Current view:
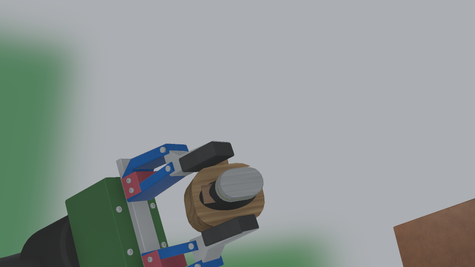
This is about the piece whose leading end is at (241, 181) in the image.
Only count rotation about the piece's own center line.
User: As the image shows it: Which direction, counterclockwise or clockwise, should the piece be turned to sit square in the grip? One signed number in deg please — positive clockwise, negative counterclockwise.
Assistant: -7
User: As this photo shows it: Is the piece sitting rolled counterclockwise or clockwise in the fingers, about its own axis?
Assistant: Clockwise
